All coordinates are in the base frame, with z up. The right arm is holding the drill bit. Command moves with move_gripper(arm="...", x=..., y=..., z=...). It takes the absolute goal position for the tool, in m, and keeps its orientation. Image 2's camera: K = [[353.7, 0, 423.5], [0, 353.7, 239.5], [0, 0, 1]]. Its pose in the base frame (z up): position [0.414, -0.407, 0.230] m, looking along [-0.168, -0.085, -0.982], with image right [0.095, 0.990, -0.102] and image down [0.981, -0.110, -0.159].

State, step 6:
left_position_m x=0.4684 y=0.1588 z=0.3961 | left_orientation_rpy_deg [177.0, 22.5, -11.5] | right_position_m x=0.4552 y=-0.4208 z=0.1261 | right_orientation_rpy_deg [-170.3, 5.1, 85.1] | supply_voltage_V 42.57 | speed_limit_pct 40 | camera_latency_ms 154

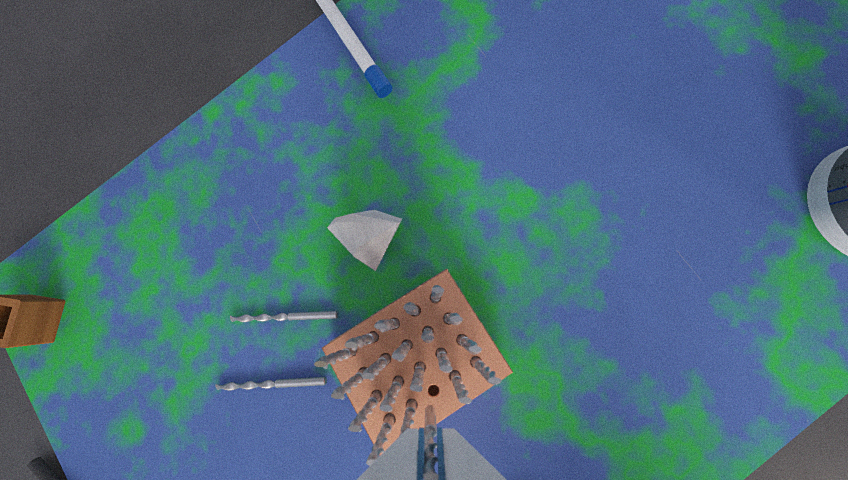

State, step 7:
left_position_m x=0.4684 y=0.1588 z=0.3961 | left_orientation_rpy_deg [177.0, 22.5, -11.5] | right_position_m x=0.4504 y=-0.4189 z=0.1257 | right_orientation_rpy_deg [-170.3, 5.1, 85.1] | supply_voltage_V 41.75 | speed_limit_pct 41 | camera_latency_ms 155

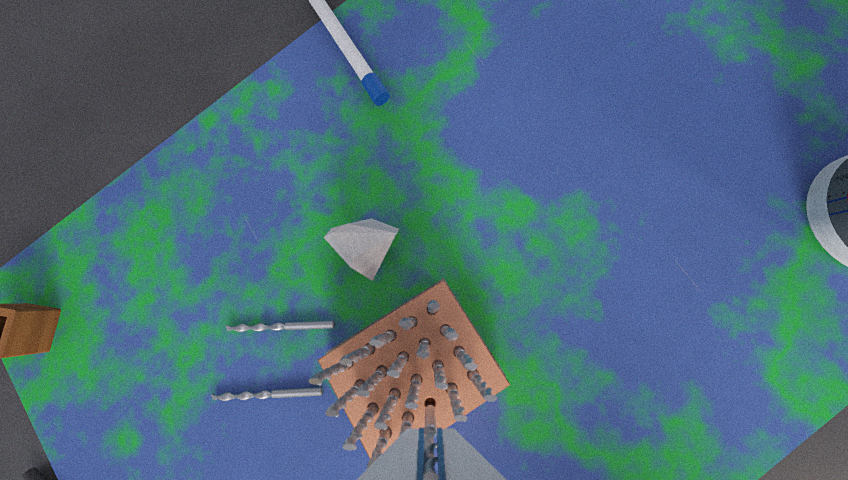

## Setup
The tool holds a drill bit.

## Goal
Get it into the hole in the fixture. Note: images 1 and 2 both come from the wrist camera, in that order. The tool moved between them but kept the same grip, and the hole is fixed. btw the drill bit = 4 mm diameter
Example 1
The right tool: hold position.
move_gripper(arm="right", x=0.4504, y=-0.4189, z=0.1257)

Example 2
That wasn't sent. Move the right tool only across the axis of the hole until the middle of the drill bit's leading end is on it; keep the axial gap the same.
move_gripper(arm="right", x=0.4502, y=-0.4189, z=0.1257)
